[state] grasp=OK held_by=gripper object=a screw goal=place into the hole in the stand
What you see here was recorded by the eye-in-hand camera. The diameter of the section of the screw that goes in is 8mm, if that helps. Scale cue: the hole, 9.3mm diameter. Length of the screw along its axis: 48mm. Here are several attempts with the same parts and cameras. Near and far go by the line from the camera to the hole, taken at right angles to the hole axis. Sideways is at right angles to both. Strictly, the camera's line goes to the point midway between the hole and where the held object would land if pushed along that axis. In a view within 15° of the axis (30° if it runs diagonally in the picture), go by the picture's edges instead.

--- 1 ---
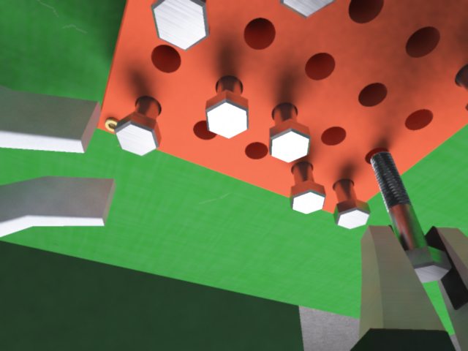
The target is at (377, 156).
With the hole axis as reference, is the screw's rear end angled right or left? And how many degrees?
2° left
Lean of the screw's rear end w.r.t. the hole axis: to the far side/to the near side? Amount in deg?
1° to the far side
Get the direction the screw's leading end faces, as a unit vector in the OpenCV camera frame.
[0.04, -0.75, 0.66]

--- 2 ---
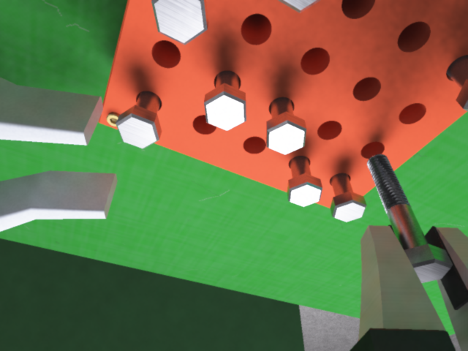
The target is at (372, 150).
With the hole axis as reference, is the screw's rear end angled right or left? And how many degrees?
0°
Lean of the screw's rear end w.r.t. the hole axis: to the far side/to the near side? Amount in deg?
0°
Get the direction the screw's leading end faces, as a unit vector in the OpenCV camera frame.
[0.02, -0.71, 0.70]

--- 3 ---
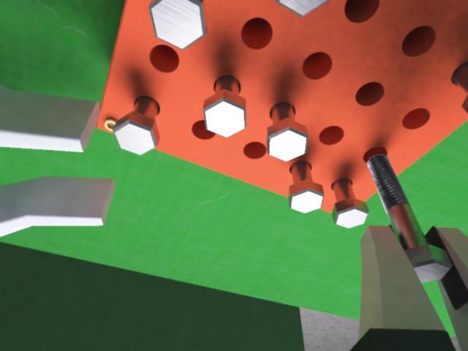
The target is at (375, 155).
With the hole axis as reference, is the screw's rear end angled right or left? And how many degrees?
0°
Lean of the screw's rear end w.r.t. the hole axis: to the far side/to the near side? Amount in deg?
0°
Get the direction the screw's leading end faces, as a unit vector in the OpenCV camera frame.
[0.02, -0.72, 0.70]

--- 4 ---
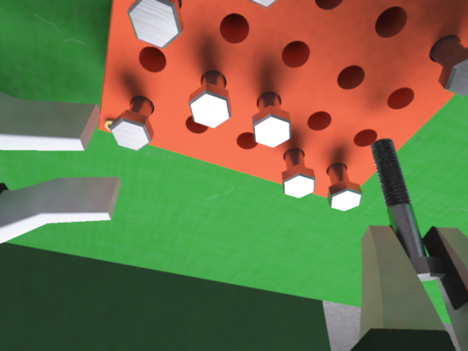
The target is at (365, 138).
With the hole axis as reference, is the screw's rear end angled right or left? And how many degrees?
8° left
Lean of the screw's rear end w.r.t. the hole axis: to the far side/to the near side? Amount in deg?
17° to the far side
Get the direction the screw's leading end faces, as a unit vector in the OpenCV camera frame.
[-0.04, -0.90, 0.43]
